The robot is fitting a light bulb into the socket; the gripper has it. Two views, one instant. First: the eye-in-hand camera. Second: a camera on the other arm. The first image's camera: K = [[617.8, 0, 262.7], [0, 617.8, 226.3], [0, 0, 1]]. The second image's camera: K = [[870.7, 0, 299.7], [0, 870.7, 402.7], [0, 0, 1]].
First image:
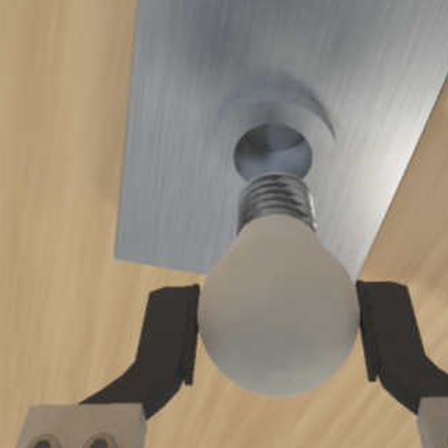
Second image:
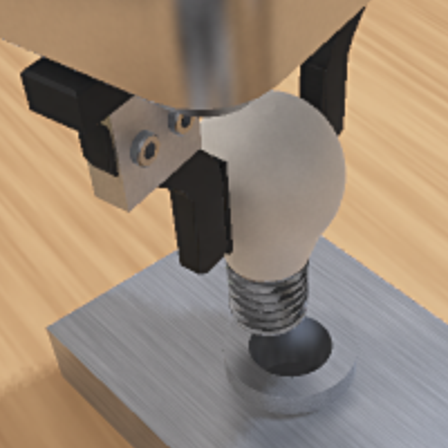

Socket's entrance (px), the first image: [272, 158]
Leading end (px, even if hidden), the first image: [275, 199]
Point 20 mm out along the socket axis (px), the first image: [271, 211]
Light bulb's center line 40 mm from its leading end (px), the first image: [278, 332]
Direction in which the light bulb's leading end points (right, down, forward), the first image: [0.00, -0.61, 0.79]
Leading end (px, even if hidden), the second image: [268, 307]
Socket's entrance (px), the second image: [290, 344]
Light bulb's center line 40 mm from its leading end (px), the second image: [264, 154]
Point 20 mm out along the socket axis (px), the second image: [289, 278]
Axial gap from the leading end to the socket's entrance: 9 mm
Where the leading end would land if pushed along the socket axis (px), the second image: [269, 336]
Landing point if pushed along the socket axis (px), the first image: [275, 176]
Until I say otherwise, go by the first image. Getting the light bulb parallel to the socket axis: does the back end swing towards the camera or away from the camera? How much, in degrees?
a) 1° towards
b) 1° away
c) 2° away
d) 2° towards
c
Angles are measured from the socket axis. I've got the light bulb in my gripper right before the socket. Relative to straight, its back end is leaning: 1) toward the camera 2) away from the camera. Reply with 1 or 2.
1
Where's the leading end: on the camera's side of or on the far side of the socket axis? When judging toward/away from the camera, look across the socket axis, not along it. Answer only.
Far side
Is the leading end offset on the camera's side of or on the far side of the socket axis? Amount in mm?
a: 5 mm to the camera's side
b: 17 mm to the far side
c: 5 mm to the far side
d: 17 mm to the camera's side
c
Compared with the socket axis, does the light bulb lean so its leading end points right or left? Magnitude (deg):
Left, 1°
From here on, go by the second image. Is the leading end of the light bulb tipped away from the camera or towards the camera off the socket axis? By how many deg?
Away, 2°
